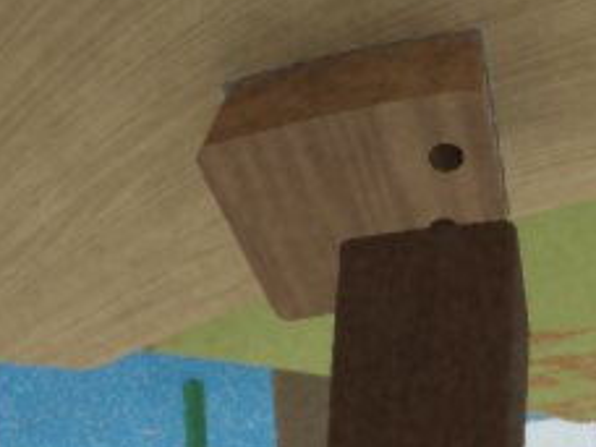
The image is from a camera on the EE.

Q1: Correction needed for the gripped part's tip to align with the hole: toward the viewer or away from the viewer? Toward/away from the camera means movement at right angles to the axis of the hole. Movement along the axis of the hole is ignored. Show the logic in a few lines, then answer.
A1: Tip at (444, 229), hole at (446, 157)
Gap along the axis ≈ 15.8 mm
Pushed straight in, it lands at (443, 184)
Its miss has a component of 27.0 px away from the viewer
Scale that way ≈ 3.91 px/mm
Offset = 27.0 / 3.91 = 6.9 mm
=> Toward

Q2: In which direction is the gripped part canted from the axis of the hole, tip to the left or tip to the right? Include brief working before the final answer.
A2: Tip at (444, 229)
50 mm back along its center line: (432, 436)
If it were straight, that would be at (446, 436)
The difference has a component of 13.3 px to the left
At about 6.77 px/mm, that's 13.3 / 6.77 = 2.0 mm
Its tail end leans asin(2.0 / 50) = 2° that way, so its tip points to the right
=> Right

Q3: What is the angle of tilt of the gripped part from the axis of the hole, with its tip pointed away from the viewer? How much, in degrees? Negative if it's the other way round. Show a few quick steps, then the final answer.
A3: Tip at (444, 229)
50 mm back along its center line: (432, 436)
If it were straight, that would be at (446, 436)
The difference has a component of 0.2 px toward the viewer
At about 3.9 px/mm, that's 0.2 / 3.9 = 0.1 mm
Its tail end leans asin(0.1 / 50) = 0° that way
=> 0
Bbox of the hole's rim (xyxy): [428, 143, 464, 172]
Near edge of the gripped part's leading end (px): (443, 217)
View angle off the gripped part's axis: 37°
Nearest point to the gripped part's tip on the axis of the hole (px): (447, 200)
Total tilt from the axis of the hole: 2°
